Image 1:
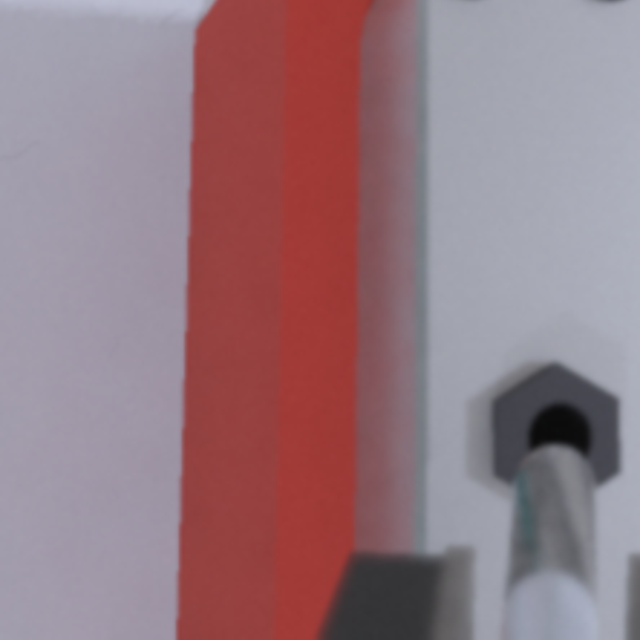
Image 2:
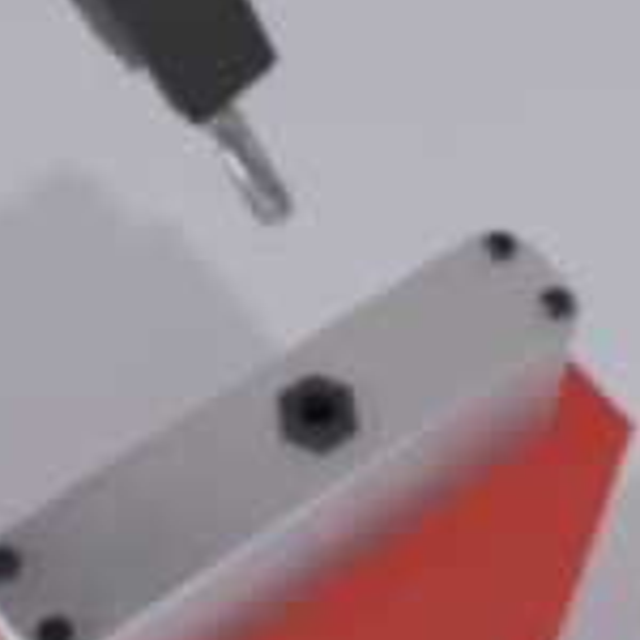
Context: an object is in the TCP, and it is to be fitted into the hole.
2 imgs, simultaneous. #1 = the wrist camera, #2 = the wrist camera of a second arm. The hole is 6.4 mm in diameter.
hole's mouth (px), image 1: [560, 437]
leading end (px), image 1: [554, 484]
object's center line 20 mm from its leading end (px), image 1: [550, 602]
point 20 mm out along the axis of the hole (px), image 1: [621, 451]
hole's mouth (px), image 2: [318, 409]
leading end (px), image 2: [275, 210]
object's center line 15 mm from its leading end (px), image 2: [234, 144]
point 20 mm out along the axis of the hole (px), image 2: [323, 340]
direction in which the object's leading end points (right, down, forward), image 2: [0.30, 0.53, 0.79]
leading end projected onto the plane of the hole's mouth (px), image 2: [270, 362]
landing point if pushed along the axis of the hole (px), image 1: [442, 449]
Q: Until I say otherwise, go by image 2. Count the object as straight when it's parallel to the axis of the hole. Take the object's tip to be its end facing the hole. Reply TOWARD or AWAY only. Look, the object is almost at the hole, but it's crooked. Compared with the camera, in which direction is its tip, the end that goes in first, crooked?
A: TOWARD
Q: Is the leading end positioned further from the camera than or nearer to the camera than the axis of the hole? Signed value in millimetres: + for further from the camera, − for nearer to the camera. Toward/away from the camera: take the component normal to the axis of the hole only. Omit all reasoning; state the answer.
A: +8.1
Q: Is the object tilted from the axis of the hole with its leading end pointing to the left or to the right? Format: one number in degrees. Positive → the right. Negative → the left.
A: +22
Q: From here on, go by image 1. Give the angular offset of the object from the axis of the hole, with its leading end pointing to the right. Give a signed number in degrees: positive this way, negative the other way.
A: +15
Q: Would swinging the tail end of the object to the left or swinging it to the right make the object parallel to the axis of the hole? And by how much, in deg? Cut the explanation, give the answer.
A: right, 15 degrees
